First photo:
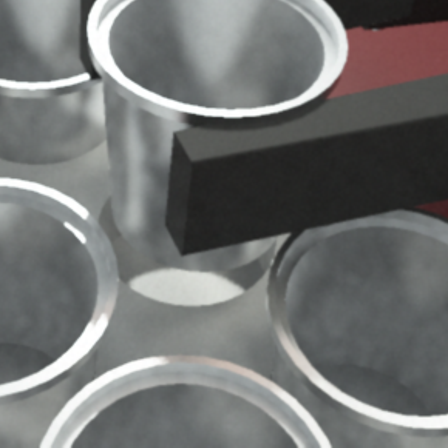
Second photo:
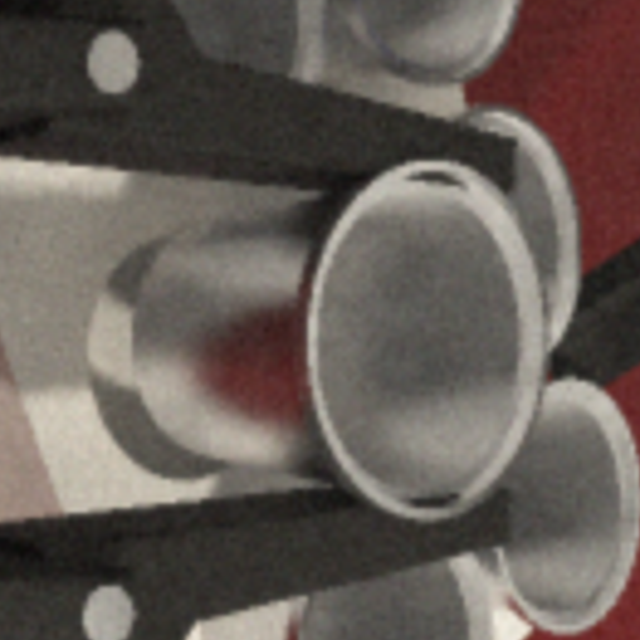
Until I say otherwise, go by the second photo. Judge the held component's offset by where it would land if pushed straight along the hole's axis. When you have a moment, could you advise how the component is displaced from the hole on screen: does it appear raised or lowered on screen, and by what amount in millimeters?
Raised, 1.7 mm
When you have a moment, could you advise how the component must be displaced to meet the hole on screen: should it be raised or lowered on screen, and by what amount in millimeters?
Lowered, 1.7 mm
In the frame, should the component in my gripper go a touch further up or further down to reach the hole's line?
down
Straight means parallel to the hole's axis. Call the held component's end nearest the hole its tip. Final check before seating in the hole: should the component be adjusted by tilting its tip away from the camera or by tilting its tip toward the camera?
It should be adjusted by tilting its tip 2° toward the camera.
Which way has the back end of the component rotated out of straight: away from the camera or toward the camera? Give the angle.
Toward the camera, 2°
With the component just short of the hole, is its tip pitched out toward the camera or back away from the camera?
Back away from the camera
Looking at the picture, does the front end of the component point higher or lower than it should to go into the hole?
higher
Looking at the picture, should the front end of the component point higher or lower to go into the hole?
lower
